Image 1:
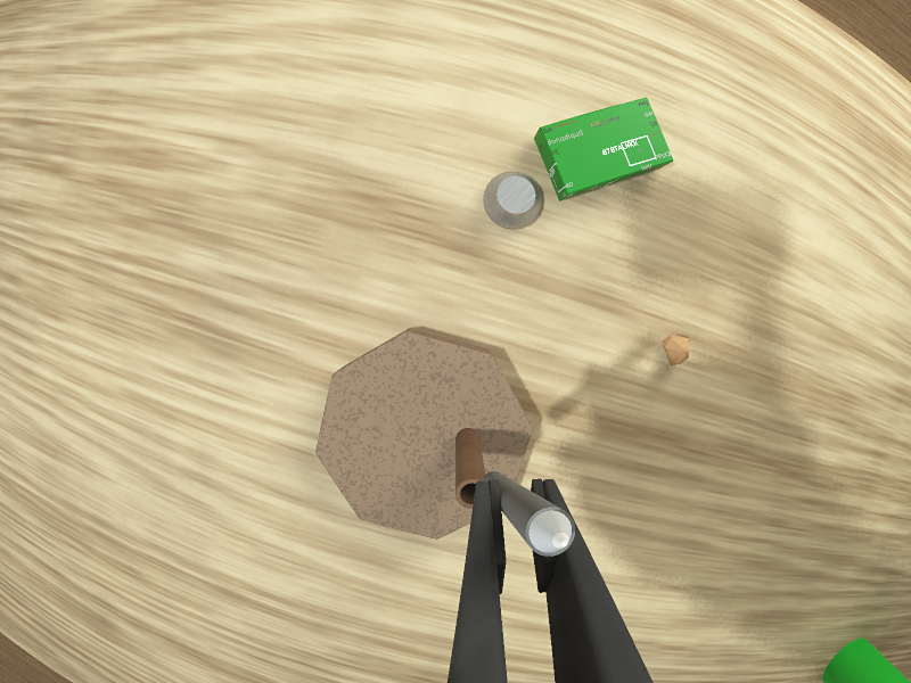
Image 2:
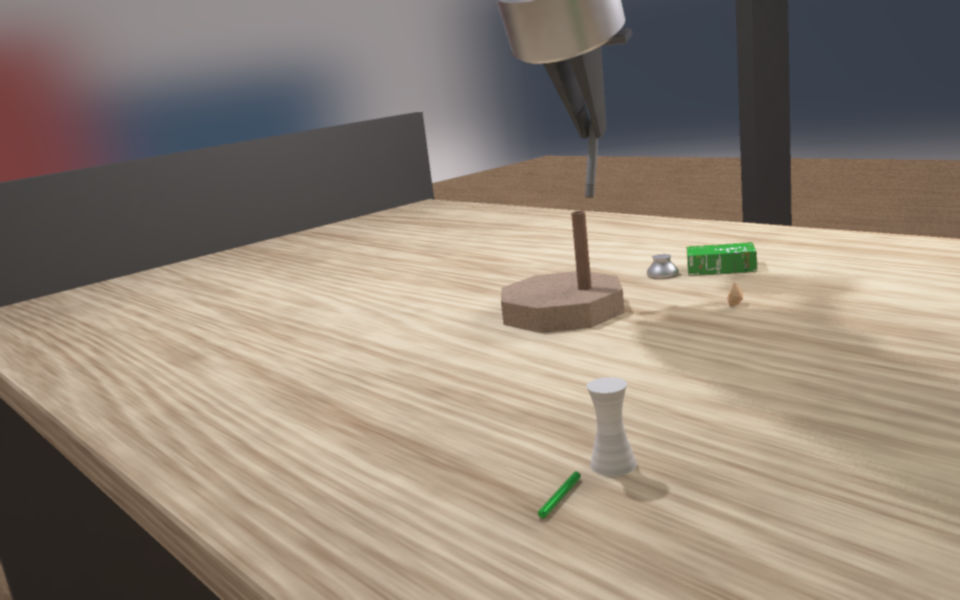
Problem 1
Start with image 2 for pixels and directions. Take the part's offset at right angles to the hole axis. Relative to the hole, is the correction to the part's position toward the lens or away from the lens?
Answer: Toward the lens
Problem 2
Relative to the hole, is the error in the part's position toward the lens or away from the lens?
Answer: Away from the lens
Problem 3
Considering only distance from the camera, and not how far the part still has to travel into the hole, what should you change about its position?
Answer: Move it closer to the camera
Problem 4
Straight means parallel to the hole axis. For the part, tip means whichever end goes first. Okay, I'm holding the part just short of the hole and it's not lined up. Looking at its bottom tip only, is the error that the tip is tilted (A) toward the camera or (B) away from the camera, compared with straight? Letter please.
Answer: A
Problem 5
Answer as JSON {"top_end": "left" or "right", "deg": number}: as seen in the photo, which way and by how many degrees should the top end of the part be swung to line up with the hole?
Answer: {"top_end": "left", "deg": 8.7}
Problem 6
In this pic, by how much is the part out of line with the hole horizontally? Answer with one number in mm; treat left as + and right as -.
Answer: -9.7 mm
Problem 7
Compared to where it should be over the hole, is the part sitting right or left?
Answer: right
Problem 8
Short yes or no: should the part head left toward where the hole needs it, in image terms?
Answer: Yes
